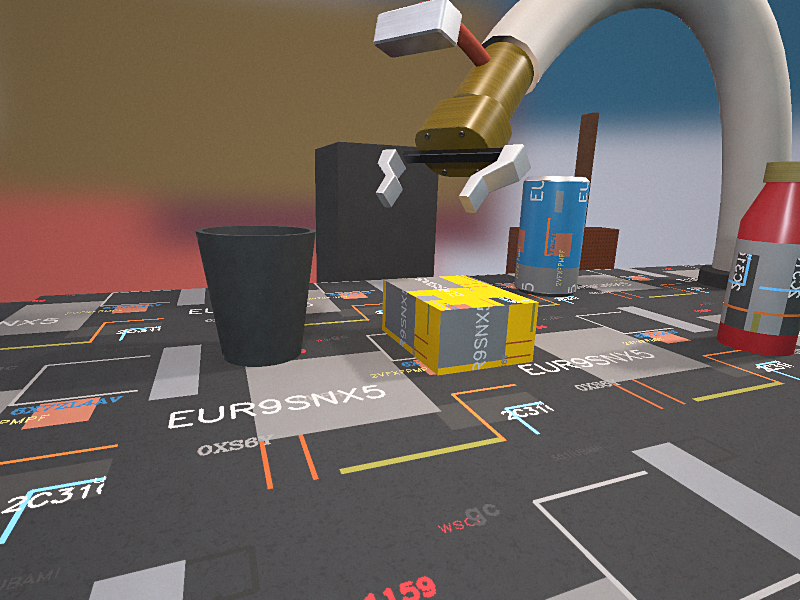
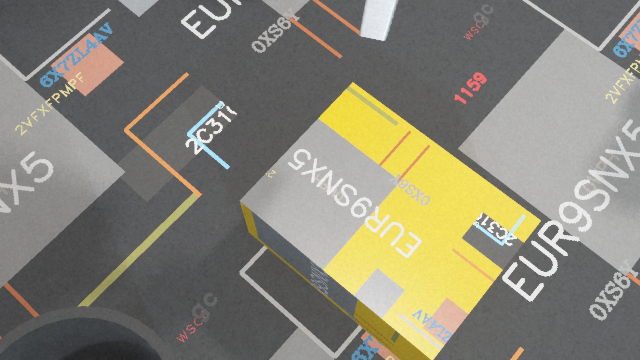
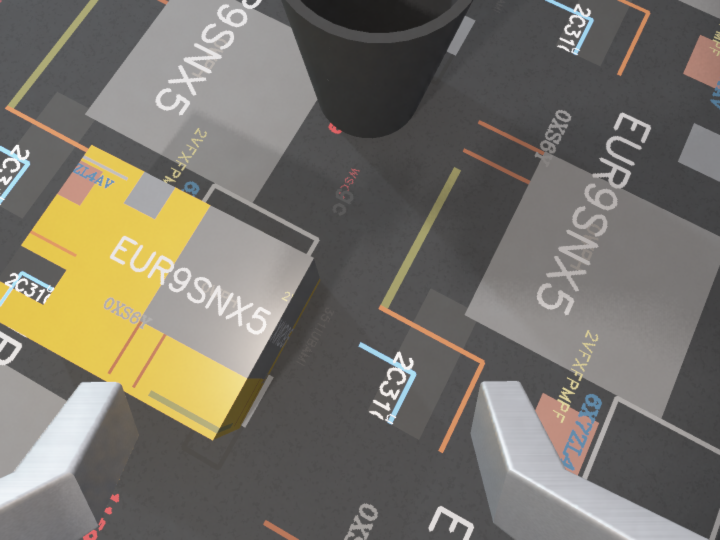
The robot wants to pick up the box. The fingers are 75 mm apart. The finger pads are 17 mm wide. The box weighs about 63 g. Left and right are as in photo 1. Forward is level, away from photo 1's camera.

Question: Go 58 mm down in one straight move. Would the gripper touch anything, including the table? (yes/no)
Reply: yes
